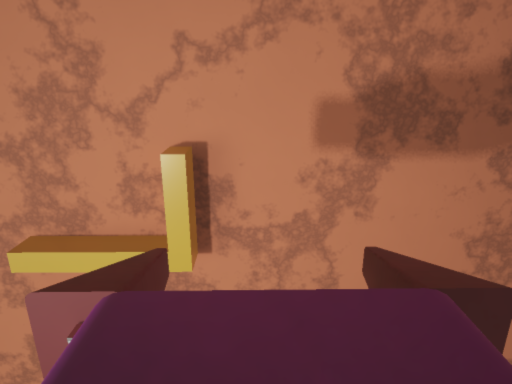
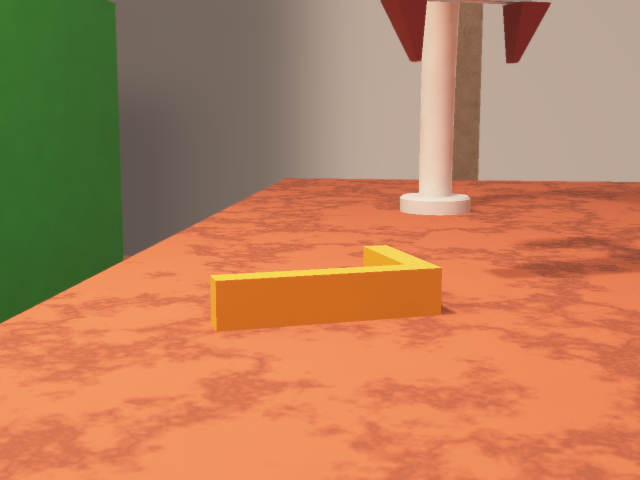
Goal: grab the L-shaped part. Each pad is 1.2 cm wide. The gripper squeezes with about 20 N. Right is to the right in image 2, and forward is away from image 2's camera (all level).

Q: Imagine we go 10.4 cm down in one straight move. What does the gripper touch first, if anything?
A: Nothing
